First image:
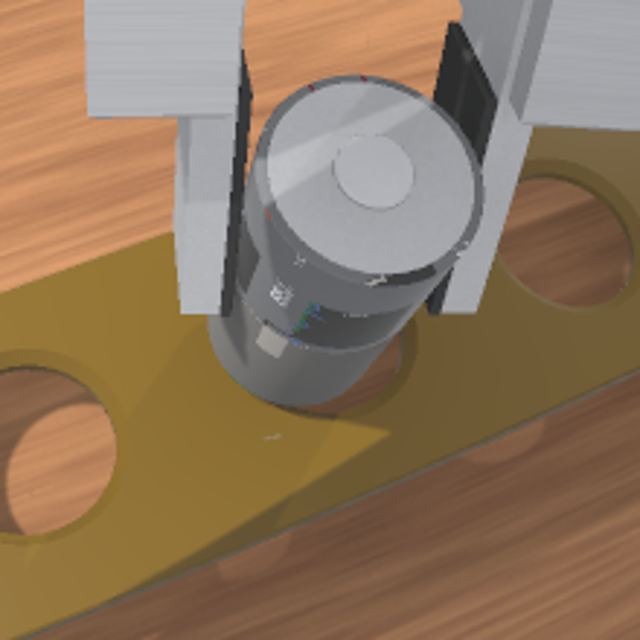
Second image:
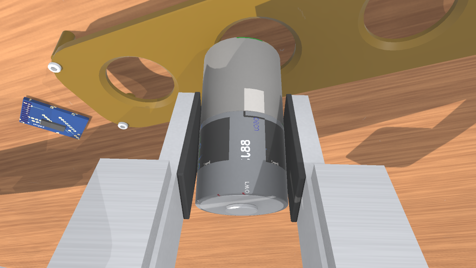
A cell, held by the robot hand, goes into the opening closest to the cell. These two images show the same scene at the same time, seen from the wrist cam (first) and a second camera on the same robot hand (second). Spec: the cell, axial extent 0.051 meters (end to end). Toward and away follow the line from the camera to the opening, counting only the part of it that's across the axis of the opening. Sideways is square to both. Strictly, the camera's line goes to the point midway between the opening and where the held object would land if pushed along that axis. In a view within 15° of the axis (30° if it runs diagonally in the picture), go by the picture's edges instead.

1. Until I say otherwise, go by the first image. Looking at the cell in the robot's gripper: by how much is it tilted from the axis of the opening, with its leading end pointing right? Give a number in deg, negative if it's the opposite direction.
-4
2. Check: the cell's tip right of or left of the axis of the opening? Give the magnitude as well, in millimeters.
4.5 mm left
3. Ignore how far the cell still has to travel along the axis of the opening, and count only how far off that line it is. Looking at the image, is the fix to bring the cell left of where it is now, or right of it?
The fix is to bring it right.
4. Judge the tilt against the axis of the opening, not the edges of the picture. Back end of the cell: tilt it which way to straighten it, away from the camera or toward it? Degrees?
Away from the camera, 6°
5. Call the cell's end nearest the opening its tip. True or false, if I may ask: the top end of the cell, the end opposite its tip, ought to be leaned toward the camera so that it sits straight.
False
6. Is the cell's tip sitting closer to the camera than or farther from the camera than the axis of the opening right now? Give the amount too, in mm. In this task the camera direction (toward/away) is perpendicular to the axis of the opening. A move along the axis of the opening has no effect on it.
2.8 mm closer
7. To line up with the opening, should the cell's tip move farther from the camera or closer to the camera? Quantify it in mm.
2.8 mm farther
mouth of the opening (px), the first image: [322, 328]
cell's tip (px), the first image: [292, 323]
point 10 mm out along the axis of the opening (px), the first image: [333, 298]
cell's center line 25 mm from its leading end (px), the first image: [326, 260]
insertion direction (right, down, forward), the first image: [0.01, 0.38, 0.93]
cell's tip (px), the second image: [242, 62]
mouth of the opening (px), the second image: [257, 53]
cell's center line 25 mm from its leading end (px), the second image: [241, 127]
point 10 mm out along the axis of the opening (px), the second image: [257, 74]
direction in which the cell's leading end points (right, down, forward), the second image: [0.01, -0.90, 0.43]
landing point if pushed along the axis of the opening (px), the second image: [242, 54]
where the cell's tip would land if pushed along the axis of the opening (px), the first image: [289, 333]
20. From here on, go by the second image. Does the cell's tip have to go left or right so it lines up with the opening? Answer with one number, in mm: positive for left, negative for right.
-5.2
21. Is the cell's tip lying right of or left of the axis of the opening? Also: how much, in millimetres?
5.2 mm left
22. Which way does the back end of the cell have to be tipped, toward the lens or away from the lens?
Toward the lens
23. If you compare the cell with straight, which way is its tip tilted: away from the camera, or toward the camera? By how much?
Toward the camera, 7 degrees
